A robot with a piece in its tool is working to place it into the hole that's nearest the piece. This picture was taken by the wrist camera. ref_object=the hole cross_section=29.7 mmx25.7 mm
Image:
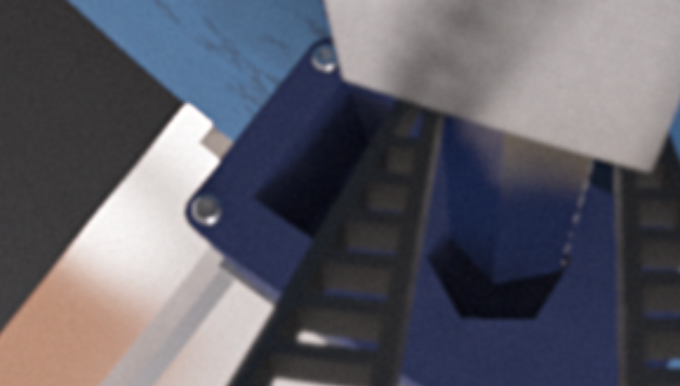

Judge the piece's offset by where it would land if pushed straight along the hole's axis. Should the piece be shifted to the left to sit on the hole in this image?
Yes

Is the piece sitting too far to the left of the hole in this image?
No

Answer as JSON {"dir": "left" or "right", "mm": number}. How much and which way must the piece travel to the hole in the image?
{"dir": "left", "mm": 3.0}

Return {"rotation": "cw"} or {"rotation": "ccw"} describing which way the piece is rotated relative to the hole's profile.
{"rotation": "ccw"}

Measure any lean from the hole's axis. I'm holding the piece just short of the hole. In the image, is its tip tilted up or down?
Down

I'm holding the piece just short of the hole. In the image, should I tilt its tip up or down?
Up

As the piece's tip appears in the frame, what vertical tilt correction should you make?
Tip tilted up

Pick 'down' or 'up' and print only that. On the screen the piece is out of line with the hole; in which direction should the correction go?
down

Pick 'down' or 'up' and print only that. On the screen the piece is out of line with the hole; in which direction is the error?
up
